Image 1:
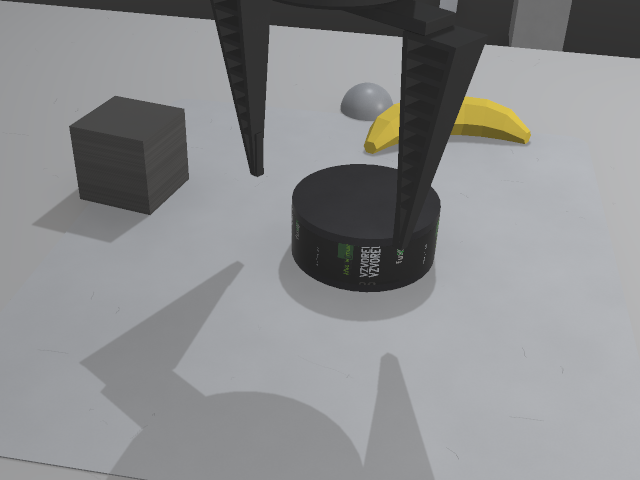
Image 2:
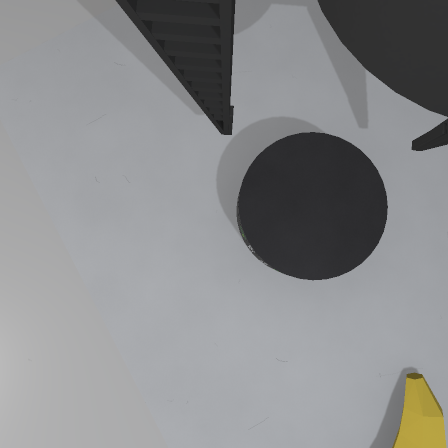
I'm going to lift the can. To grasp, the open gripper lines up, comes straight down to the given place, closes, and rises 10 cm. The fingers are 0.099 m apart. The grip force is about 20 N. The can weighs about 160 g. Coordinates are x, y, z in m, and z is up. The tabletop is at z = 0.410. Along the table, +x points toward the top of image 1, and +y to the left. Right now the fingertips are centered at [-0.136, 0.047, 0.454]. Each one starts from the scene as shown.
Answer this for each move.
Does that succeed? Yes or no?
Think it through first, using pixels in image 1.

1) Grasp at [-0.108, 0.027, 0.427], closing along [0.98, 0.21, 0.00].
Open fingertips: [337, 182] and [379, 271]
Their height above the table: 0.017 m
Way in: clear.
The fingers overlap it by 0.018 m from their tips.
Width at the pads: 0.084 m
Once gripped, the pads press on it about 5° from head-on.
Weight: about 160 g
Center of mass: [364, 224], 0.004 m horizontally from the middle of where it's gripped
The pads can hold that.
Answer: Yes

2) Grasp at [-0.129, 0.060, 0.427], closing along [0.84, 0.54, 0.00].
Open fingertips: [257, 203] and [349, 287]
Their height above the table: 0.017 m
Way in: clear.
The fingers overlap it by 0.018 m from their tips.
They only catch its edge, so the first finger pushes it aside.
Answer: No

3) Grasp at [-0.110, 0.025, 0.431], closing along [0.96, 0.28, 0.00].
Open fingertips: [334, 180] and [389, 268]
Their height above the table: 0.021 m
Way in: clear.
The fingers overlap it by 0.014 m from their tips.
Width at the pads: 0.084 m
Once gripped, the pads press on it head-on.
Weight: about 160 g
Center of mass: [364, 224], 0.005 m horizontally from the middle of where it's gripped
The pads can hold that.
Answer: Yes

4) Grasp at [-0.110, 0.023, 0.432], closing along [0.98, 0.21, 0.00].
Open fingertips: [343, 178] and [386, 267]
Their height above the table: 0.022 m
Way in: clear.
The fingers overlap it by 0.013 m from their tips.
Width at the pads: 0.084 m
Once gripped, the pads press on it head-on.
Weight: about 160 g
Center of mass: [364, 224], 0.003 m horizontally from the middle of where it's gripped
The pads can hold that.
Answer: Yes

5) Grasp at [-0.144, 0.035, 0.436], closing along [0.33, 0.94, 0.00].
Open fingertips: [259, 226] and [433, 263]
Their height above the table: 0.026 m
Way in: clear.
The fingers overlap it by 0.009 m from their tips.
They only catch its edge, so the first finger pushes it aside.
Answer: No

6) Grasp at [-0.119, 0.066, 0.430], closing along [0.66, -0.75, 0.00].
Open fingertips: [217, 258] and [351, 200]
Their height above the table: 0.020 m
Way in: a finger hits the can at [352, 176].
Answer: No
